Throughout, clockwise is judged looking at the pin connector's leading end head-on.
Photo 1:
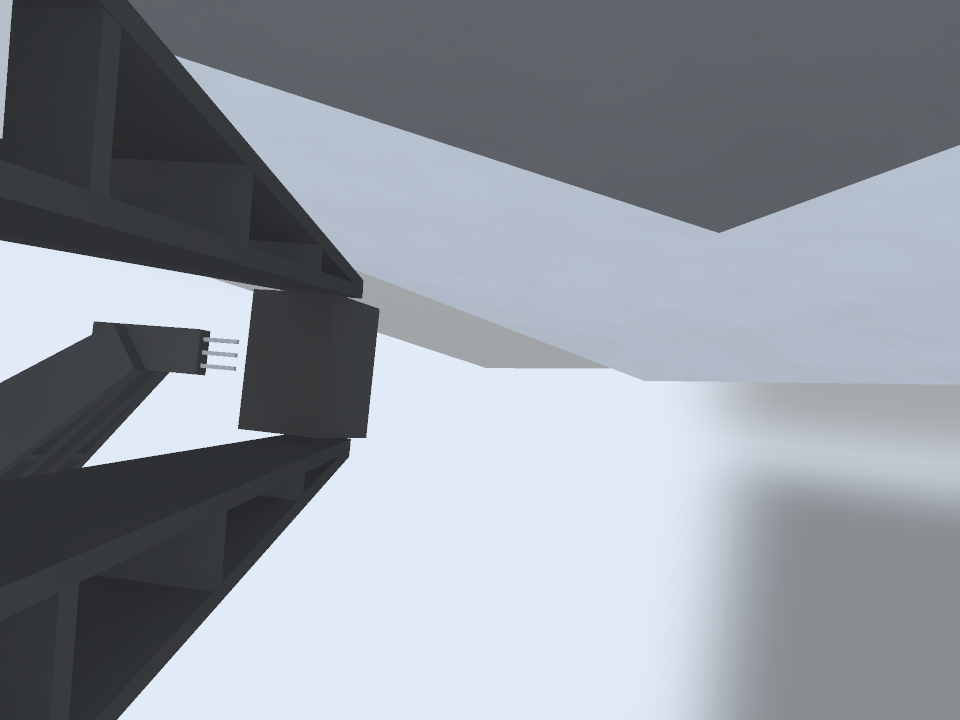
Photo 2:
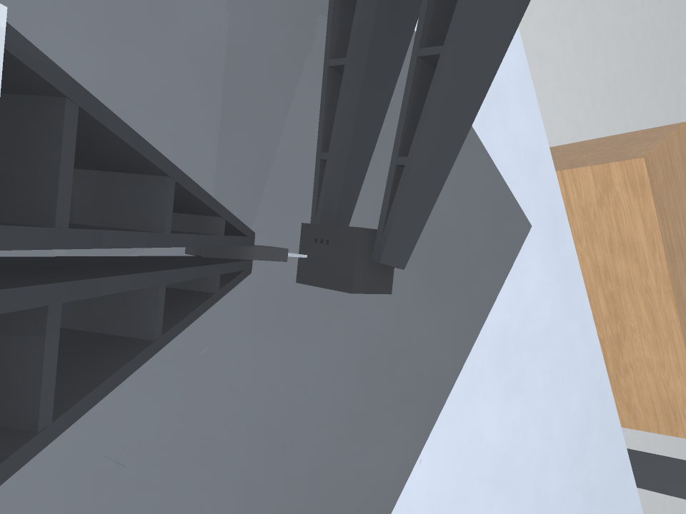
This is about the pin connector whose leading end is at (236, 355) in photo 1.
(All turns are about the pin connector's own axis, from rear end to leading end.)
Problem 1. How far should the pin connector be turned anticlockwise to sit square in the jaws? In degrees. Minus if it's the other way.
0.0
